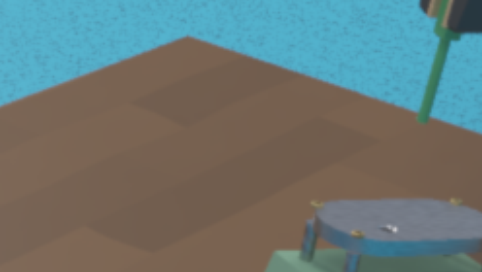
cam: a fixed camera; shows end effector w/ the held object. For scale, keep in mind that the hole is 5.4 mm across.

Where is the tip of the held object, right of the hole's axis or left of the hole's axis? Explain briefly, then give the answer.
Leading end at [422, 121], hole at [387, 228]
Gap along the axis ≈ 38.8 mm
Pushed straight in, it lands at [398, 228]
Its miss has a component of 10.6 px right
Scale that way ≈ 2.93 px/mm
Offset = 10.6 / 2.93 = 3.6 mm
Answer: Right

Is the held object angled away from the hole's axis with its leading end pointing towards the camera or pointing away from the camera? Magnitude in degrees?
3° away

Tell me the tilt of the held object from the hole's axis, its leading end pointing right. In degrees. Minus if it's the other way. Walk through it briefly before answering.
Leading end at [422, 121]
30 mm back along its center line: [445, 40]
If it were straight, that would be at [440, 38]
The difference has a component of 4.7 px right
At about 2.98 px/mm, that's 4.7 / 2.98 = 1.6 mm
Its tail end leans asin(1.6 / 30) = 3° that way, so its leading end points left
Answer: -3

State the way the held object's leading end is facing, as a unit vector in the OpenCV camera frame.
[-0.29, 0.93, 0.22]

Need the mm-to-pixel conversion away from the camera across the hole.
0.9
